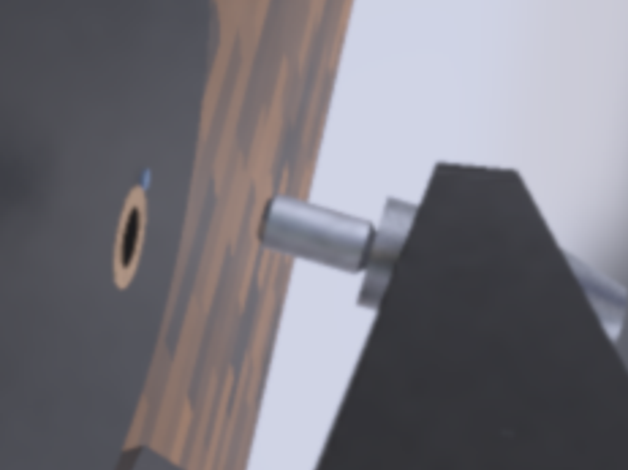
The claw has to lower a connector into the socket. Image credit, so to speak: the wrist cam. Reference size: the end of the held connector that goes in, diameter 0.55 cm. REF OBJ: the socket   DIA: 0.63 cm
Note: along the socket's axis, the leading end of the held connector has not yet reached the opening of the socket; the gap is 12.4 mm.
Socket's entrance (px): (130, 237)
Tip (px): (262, 218)
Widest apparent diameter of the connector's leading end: 39 px
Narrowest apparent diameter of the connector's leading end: 4 px
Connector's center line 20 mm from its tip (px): (459, 276)
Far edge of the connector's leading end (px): (264, 218)
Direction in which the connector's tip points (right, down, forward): [-0.95, -0.28, -0.09]
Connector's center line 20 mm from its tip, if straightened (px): (465, 253)
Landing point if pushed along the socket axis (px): (135, 195)

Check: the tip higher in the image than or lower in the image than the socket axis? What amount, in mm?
4.0 mm higher

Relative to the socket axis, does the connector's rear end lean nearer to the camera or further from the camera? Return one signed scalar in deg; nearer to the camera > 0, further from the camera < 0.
-3

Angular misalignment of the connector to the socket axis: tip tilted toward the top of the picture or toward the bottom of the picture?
Up

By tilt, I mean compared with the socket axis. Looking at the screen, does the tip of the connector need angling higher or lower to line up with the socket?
Lower
